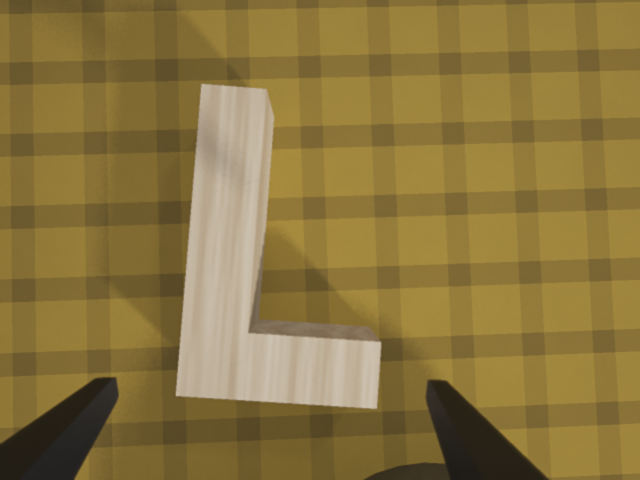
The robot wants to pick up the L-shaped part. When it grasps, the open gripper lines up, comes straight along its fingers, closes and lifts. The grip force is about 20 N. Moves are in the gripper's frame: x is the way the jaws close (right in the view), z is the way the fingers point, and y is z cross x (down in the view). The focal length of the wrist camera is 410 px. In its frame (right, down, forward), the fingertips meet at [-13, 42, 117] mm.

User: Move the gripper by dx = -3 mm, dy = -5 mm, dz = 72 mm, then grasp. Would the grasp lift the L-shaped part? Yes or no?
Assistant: Yes

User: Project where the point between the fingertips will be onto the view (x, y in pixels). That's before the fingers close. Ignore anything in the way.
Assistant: [280, 272]

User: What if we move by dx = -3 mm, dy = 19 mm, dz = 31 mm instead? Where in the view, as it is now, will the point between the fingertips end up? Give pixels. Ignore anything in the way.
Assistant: [273, 375]

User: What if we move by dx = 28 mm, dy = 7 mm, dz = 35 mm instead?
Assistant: [357, 341]

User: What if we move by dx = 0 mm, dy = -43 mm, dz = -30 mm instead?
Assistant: [255, 301]

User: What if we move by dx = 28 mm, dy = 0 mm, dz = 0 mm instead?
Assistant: [370, 388]

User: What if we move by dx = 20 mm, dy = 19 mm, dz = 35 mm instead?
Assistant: [334, 368]

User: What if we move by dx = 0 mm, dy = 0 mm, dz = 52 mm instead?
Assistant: [285, 303]

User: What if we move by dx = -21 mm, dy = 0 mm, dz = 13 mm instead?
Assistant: [209, 360]

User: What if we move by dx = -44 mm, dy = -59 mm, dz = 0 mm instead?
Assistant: [84, 177]
